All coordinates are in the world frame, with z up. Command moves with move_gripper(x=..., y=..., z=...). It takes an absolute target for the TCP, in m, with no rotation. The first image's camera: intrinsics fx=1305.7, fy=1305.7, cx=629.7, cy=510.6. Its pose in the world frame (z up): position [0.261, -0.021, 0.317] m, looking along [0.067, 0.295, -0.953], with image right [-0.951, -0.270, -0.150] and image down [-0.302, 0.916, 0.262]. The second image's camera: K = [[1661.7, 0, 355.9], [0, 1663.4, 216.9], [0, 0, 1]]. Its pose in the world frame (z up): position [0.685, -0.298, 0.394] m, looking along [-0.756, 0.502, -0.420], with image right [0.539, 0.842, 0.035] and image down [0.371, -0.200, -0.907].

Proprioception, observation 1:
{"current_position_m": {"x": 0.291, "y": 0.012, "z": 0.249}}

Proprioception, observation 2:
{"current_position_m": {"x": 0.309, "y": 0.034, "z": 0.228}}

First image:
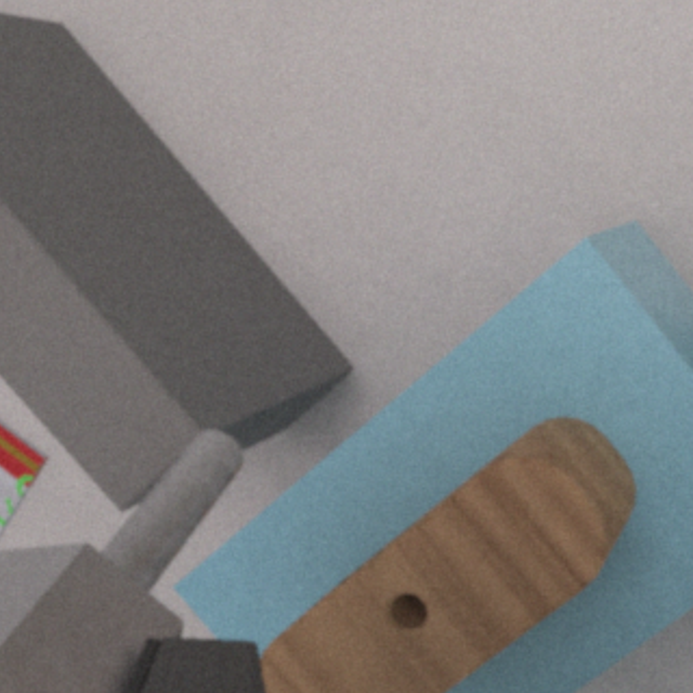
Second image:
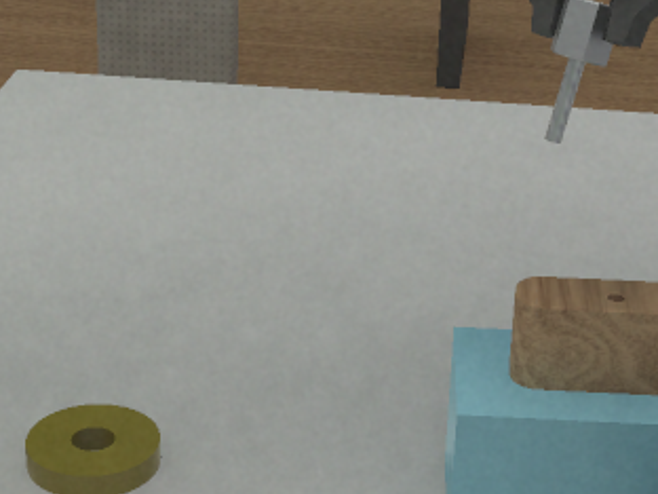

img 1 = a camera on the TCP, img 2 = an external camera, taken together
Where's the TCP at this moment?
{"x": 0.309, "y": 0.034, "z": 0.228}
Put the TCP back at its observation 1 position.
move_gripper(x=0.291, y=0.012, z=0.249)
